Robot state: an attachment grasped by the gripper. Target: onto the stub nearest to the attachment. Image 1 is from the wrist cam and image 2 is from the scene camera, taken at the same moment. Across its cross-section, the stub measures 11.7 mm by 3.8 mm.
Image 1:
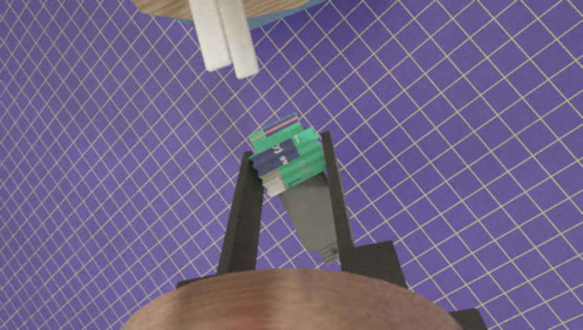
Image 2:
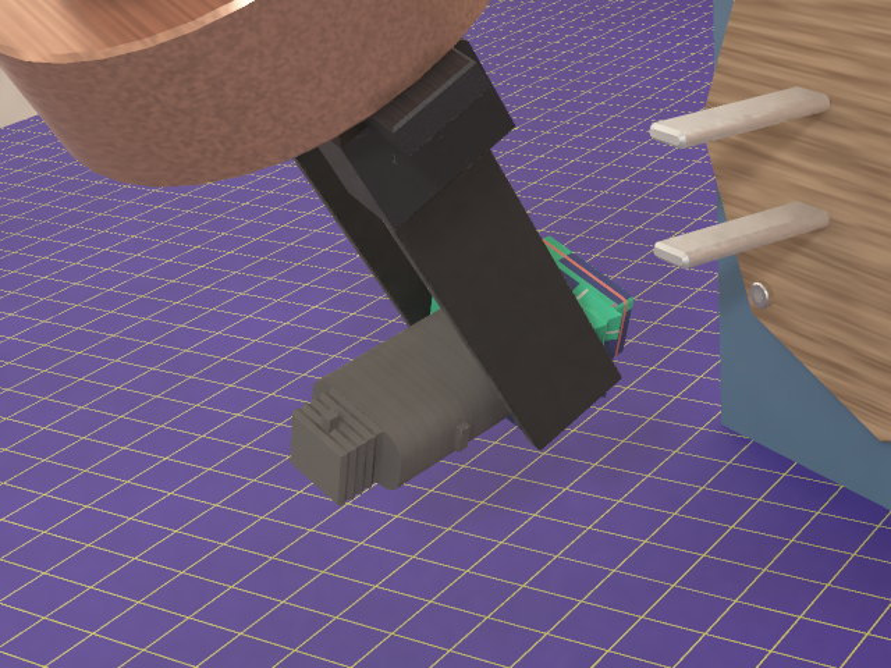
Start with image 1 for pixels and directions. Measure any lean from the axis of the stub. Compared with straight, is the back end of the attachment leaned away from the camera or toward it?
Away from the camera
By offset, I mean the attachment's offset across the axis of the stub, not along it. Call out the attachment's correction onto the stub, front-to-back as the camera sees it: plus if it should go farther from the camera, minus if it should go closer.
+1.7 mm
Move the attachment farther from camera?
Yes
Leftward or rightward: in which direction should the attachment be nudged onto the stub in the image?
Leftward
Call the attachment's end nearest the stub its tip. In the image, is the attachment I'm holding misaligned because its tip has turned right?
No
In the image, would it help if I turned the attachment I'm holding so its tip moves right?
Yes
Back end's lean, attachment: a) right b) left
a
